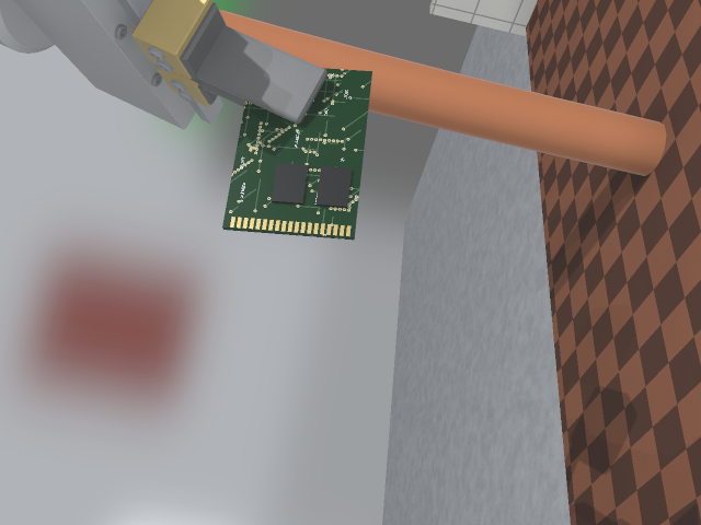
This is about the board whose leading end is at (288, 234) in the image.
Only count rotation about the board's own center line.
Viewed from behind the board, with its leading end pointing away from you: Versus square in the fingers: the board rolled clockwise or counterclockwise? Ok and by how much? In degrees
2.7 degrees counterclockwise

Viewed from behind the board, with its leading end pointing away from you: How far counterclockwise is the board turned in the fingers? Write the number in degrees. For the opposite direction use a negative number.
2.7
